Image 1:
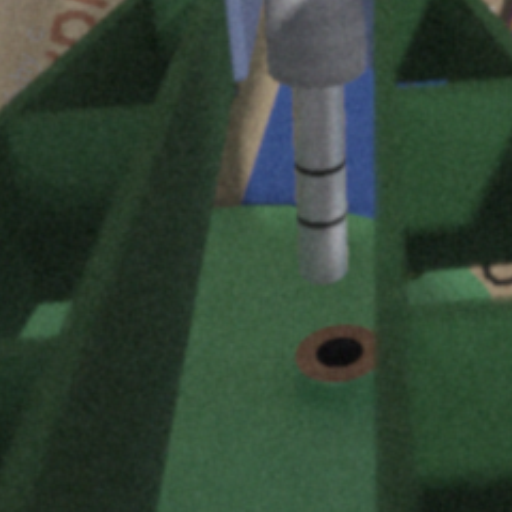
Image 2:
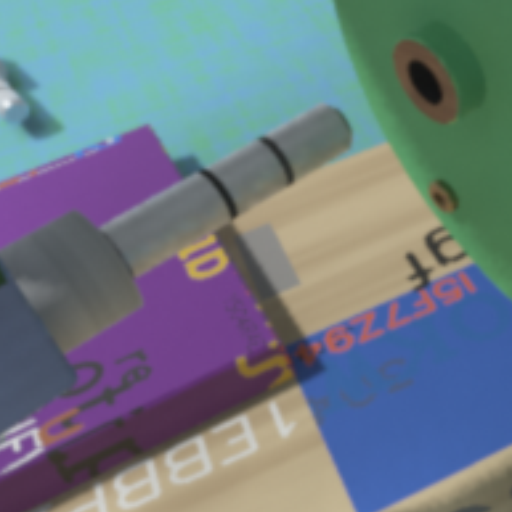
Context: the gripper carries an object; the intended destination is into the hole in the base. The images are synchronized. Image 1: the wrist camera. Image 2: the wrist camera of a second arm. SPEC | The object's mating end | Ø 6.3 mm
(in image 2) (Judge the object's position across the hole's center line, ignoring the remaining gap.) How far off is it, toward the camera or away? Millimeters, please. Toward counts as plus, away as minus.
+2 mm

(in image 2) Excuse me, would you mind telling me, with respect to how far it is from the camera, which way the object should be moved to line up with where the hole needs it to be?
Farther from the camera

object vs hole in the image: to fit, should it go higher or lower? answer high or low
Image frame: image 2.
low
